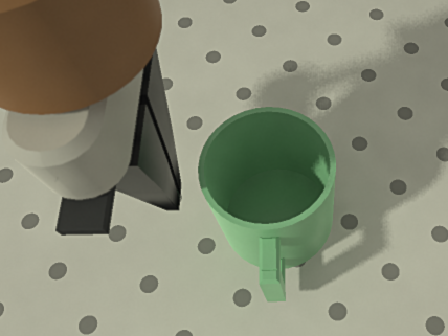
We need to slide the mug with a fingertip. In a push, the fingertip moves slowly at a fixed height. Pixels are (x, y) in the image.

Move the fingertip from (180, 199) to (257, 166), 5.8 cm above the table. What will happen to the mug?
It slides, and turns clockwise by about 25° (seen from above).

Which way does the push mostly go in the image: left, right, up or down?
right
